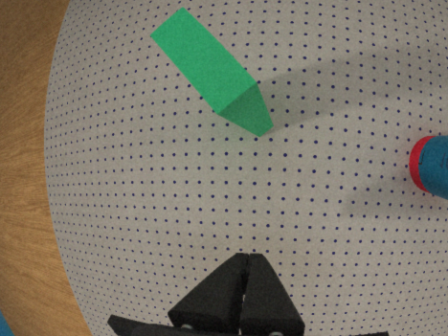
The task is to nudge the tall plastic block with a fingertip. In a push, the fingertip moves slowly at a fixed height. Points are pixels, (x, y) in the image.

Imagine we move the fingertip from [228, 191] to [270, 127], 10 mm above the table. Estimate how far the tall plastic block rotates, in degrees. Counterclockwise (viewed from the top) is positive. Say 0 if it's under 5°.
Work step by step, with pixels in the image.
In the image, it goes mostly up.
The center of mass is at [235, 95]. Projected to the push's height, it's at [248, 110].
The push's line passes right of the center of mass.
Pushing up, right of the center of mass, turns it counterclockwise.
Answer: 35
